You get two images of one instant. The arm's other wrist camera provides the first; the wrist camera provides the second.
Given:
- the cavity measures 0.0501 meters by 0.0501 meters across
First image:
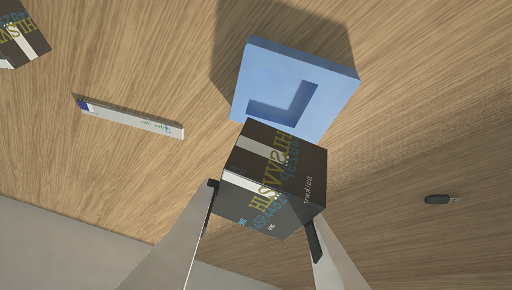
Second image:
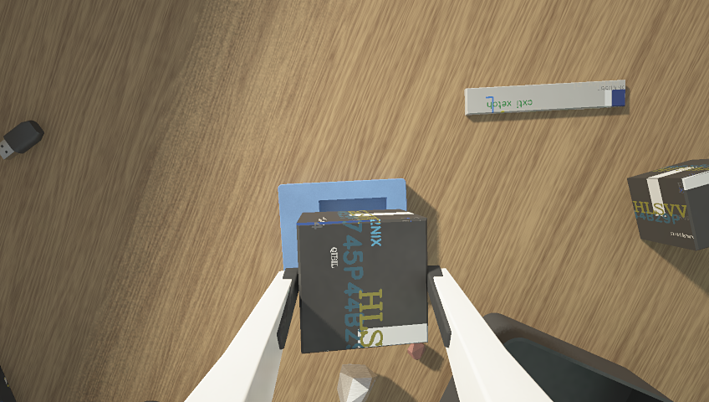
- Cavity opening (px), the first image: [278, 100]
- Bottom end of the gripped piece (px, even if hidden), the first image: [273, 157]
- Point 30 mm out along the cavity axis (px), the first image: [277, 122]
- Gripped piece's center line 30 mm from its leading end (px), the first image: [262, 196]
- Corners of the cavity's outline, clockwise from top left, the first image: [259, 65], [318, 84], [294, 128], [245, 113]
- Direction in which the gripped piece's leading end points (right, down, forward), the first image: [0.26, -0.68, 0.69]
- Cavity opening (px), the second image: [354, 232]
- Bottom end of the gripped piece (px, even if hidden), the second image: [353, 258]
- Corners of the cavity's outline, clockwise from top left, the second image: [318, 200], [386, 197], [389, 264], [322, 267]
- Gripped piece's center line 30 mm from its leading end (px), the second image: [361, 277]
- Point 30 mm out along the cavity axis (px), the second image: [353, 241]
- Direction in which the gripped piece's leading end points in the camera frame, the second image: [-0.12, -0.06, 0.99]
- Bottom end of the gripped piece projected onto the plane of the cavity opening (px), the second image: [355, 233]
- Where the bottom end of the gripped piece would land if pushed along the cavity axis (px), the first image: [278, 99]
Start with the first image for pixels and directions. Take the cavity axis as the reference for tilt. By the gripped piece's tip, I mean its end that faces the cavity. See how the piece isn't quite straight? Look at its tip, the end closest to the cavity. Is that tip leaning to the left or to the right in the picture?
Right
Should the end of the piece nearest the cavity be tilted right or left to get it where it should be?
left
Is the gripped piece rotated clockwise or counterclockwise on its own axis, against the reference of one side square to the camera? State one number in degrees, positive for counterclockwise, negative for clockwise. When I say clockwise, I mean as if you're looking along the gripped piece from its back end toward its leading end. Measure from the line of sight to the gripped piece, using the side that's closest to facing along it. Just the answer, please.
-10
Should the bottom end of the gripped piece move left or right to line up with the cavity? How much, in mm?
Right, 0.4 mm
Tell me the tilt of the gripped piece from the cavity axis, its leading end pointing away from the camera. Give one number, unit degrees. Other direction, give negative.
2
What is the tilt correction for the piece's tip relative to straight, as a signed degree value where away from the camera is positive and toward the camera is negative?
-2°
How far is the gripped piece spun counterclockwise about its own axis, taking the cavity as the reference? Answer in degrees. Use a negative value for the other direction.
-1
